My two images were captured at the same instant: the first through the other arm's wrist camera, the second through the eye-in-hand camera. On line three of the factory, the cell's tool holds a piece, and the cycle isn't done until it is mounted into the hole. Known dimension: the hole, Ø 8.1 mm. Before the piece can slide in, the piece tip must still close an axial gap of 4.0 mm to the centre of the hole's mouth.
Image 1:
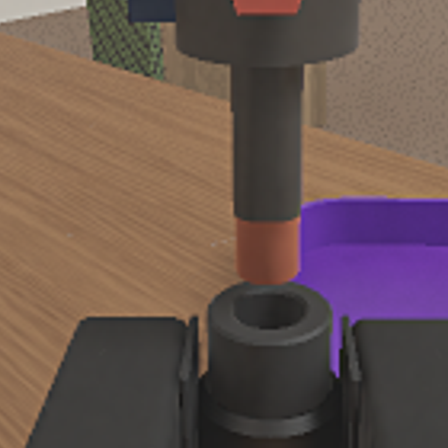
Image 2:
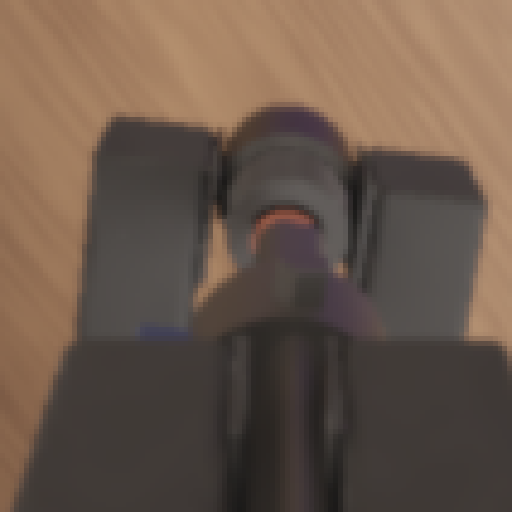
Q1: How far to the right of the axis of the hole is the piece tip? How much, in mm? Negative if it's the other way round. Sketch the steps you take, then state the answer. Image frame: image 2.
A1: Tip at (286, 240), hole at (286, 237)
Gap along the axis ≈ 4.0 mm
Pushed straight in, it lands at (286, 226)
Its miss has a component of 0.4 px to the left
Scale that way ≈ 8.86 px/mm
Offset = 0.4 / 8.86 = 0.0 mm
=> 0.0
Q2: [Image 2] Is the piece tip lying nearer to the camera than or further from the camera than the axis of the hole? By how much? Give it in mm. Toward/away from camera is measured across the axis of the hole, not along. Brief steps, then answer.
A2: Image 2: tip at (286, 240), hole at (286, 237)
Image 1: tip at (267, 270), hole at (269, 308)
Let g be the gap along the axis, d the offset away from image 2's camera, and s the offset to the right in image 2
s ≈ -0.1 mm
In image 2 it looks 0.3 mm out along the axis: 0.39 g + 0.92 d = 0.3
In image 1 it looks 4.1 mm out along the axis: 0.86 g - 0.51 d + 0.07 s = 4.1
Solving: g = 4.0 mm, d = -1.4 mm
=> nearer, 1.4 mm
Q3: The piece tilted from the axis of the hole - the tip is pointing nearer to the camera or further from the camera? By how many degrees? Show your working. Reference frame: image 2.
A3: If it were straight, the piece would be seen about 23° from end-on
It's seen about 23° from end-on
Its back end leans 23 - 23 = 0°
=> 0°
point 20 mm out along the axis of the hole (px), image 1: (269, 140)
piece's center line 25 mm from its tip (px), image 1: (266, 51)
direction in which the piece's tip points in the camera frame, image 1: [0.01, 0.92, 0.39]
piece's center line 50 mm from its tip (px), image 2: (286, 503)
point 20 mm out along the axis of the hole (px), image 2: (286, 316)
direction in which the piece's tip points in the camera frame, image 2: [0.00, -0.32, 0.95]
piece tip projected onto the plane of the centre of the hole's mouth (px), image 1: (267, 301)
